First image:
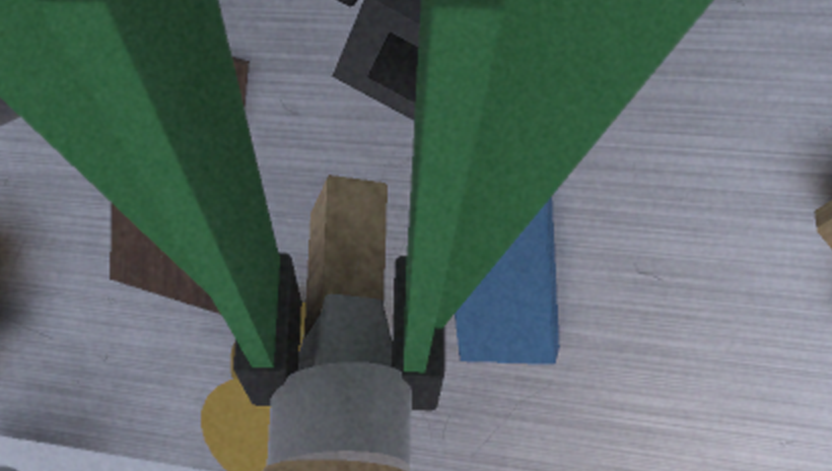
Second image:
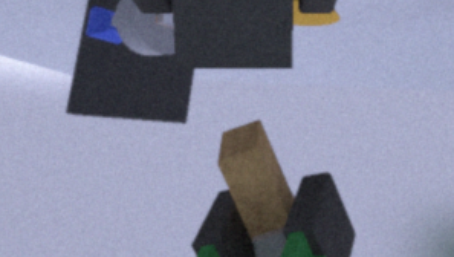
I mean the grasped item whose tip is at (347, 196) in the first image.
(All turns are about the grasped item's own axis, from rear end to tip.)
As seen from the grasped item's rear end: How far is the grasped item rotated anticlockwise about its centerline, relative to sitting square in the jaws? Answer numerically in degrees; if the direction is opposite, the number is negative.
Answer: -15.0
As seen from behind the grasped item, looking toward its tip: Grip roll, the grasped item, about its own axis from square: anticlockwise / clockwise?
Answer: clockwise
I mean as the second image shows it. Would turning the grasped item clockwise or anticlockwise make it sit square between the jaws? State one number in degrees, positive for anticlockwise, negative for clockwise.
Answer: -15.0
